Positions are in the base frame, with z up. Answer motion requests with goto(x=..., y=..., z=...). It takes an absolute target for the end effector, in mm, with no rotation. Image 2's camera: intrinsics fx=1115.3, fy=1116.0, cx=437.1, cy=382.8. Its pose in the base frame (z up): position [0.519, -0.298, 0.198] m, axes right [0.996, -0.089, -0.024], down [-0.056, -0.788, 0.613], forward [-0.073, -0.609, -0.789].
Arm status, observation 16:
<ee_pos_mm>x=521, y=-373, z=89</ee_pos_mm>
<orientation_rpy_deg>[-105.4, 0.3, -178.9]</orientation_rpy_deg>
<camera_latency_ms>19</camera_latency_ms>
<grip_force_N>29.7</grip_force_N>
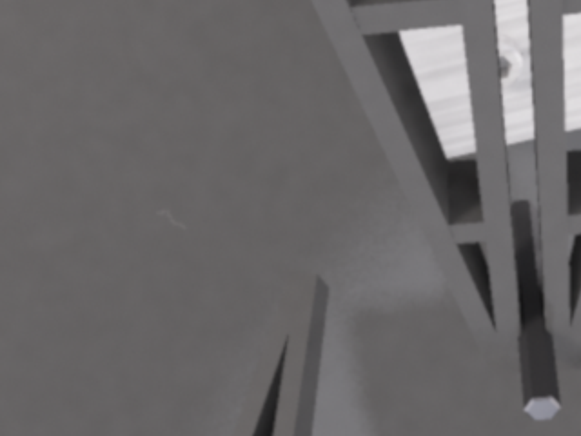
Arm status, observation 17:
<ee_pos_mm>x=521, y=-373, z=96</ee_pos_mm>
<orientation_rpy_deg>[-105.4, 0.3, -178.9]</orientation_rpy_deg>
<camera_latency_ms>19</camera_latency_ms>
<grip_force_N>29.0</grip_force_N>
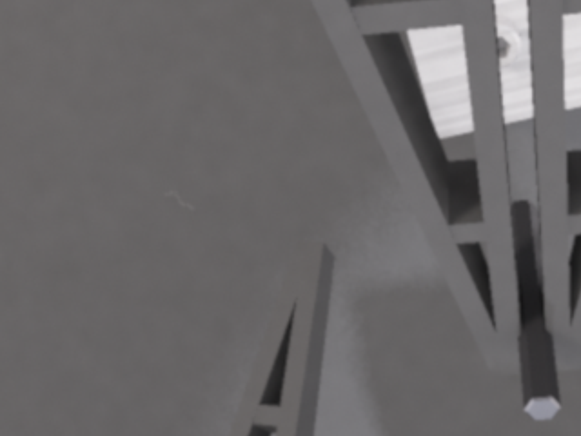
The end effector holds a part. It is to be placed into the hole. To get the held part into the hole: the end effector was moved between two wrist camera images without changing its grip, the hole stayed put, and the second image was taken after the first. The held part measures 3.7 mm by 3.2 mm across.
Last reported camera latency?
19 ms
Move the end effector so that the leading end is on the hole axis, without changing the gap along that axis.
goto(x=519, y=-372, z=96)
